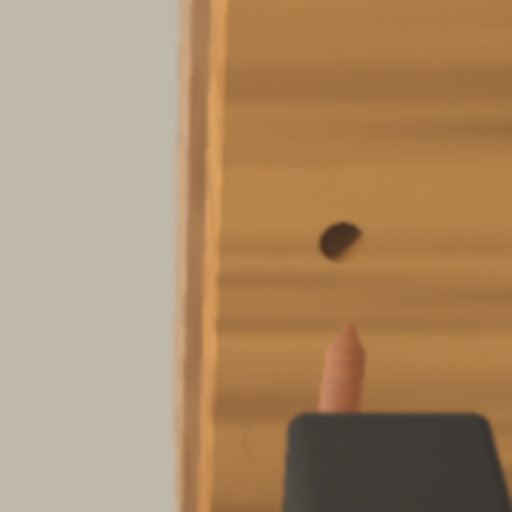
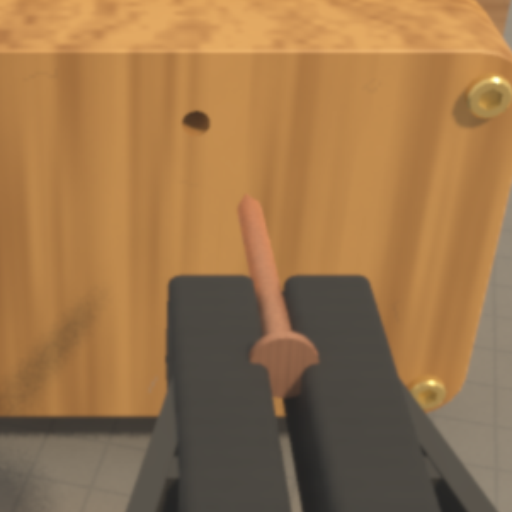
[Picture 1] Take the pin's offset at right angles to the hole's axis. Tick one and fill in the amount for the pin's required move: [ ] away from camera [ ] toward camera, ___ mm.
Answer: Away from camera, 4.4 mm

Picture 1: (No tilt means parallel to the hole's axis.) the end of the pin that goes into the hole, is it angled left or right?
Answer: right

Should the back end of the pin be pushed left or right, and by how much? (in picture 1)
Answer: Right, 9°
